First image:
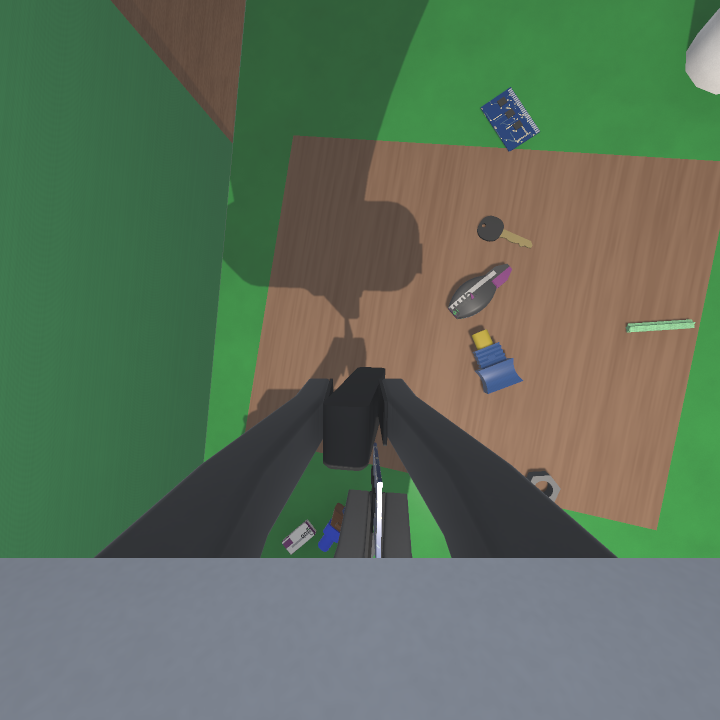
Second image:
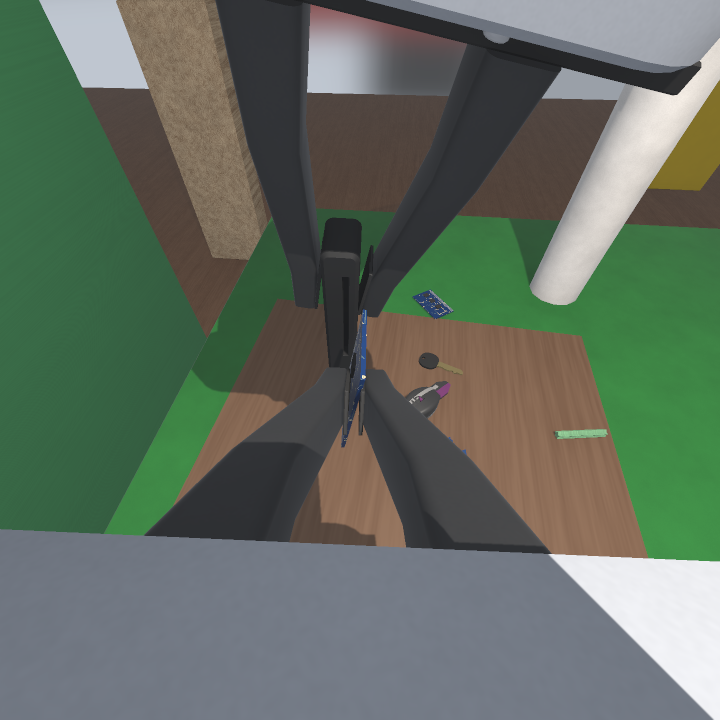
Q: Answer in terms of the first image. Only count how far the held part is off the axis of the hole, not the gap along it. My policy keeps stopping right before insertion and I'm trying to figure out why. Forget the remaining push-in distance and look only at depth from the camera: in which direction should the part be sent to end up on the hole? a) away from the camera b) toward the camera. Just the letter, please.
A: b

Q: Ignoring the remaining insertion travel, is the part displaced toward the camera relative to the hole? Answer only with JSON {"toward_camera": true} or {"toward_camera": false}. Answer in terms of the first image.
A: {"toward_camera": false}

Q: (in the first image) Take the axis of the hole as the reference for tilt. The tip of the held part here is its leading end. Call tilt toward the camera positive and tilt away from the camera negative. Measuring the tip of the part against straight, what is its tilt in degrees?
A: -6.0°

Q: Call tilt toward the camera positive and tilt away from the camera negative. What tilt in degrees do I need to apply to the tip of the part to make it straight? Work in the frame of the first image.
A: +6.0°

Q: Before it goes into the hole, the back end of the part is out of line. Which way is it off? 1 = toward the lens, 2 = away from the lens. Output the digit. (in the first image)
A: 1

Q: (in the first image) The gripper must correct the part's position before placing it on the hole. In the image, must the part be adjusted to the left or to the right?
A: To the left

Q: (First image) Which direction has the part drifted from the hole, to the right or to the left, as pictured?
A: It has drifted to the right.

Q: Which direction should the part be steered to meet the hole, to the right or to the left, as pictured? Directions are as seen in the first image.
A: It should be steered to the left.
